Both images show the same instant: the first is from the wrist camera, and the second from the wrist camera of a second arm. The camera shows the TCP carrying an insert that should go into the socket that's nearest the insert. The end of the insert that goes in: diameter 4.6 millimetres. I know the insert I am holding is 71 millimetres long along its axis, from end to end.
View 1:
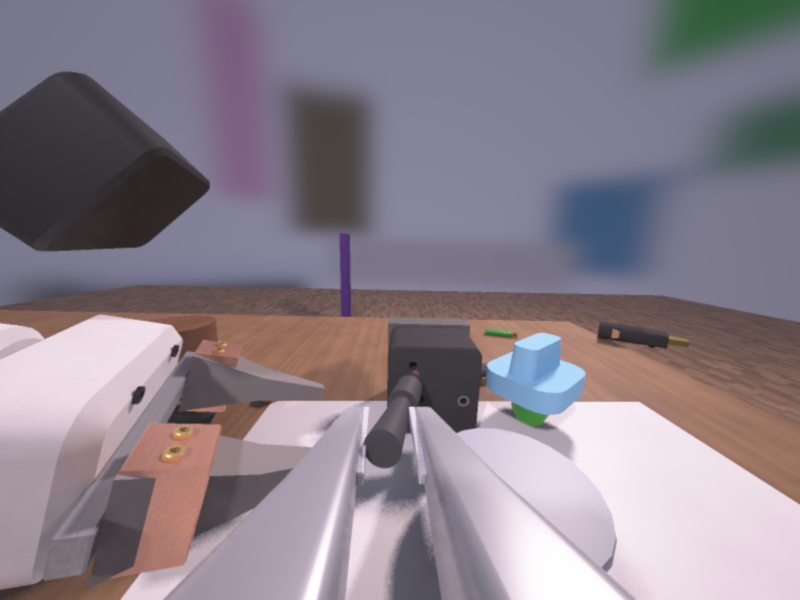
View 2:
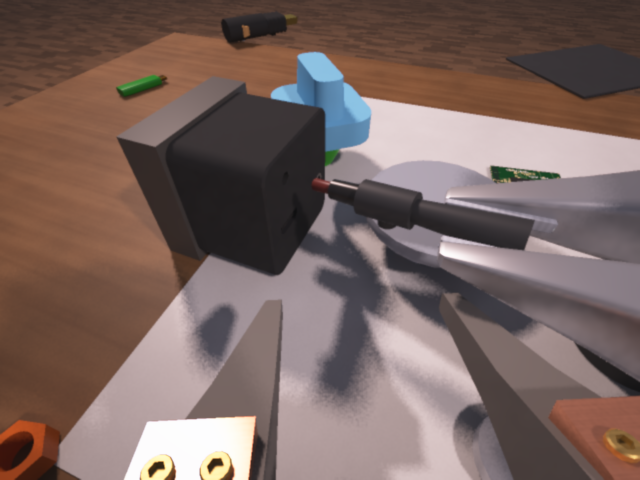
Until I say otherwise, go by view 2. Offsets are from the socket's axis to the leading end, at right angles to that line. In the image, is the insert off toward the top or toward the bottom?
Top
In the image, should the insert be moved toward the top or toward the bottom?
Bottom
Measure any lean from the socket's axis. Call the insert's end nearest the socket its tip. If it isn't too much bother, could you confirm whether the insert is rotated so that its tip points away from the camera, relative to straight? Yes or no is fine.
Yes
